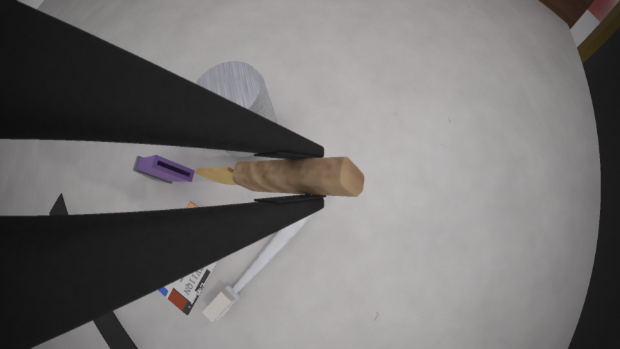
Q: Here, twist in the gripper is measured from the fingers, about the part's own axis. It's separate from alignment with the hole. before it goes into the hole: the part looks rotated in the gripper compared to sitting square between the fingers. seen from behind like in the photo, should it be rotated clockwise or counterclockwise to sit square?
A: counterclockwise
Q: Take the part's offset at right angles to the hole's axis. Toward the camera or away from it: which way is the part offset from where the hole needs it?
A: Away
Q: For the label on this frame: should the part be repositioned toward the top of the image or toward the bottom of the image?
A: Top
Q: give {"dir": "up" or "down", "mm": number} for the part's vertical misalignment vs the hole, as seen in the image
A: {"dir": "down", "mm": 6}
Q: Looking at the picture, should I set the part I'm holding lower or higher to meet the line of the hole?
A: higher
